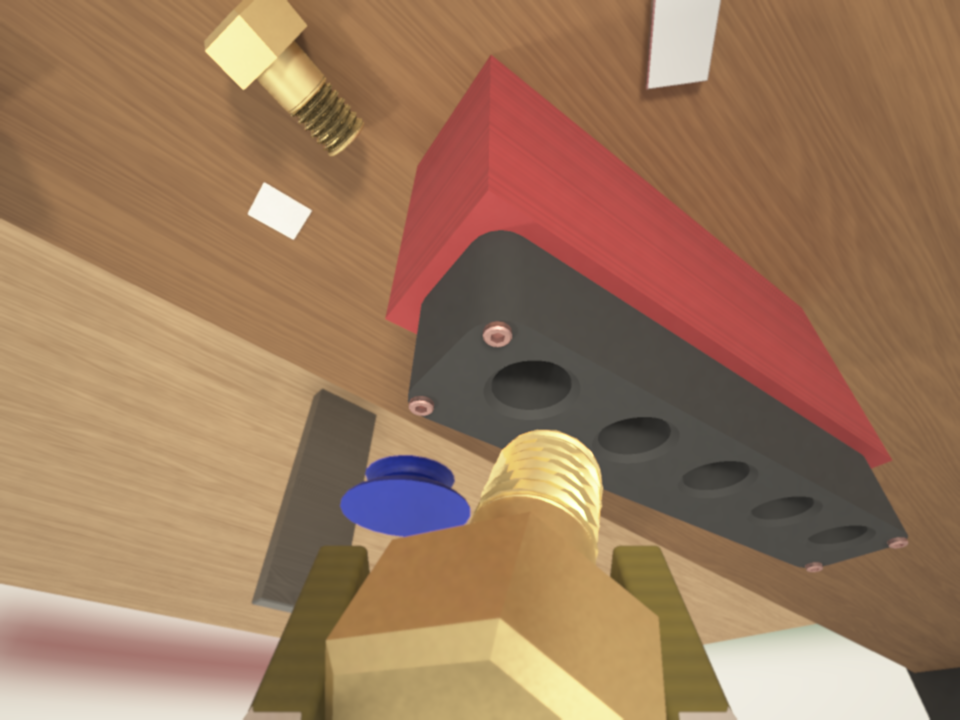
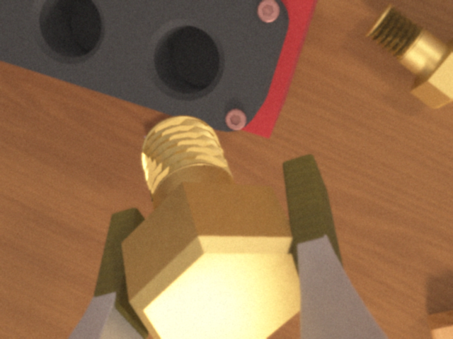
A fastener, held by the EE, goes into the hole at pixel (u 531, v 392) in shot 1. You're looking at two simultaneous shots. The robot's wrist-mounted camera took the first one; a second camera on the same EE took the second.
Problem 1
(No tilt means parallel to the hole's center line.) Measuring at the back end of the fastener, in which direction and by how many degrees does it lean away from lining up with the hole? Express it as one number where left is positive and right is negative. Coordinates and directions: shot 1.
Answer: +11°
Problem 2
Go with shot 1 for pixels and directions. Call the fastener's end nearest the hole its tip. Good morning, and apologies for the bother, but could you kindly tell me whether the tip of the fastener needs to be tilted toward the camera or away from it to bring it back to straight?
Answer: Toward
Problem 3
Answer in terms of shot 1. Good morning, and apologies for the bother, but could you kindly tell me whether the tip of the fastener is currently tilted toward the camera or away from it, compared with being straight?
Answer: Away
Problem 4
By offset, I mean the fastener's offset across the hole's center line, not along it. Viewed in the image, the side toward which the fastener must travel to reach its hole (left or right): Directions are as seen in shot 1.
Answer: Left
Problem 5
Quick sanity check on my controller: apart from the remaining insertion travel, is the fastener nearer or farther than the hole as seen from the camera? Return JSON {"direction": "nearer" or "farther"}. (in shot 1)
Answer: {"direction": "nearer"}
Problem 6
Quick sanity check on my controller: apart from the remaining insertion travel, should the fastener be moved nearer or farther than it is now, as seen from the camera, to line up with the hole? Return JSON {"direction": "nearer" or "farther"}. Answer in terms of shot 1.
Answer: {"direction": "farther"}
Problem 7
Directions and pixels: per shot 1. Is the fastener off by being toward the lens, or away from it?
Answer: Toward the lens, 20 mm.
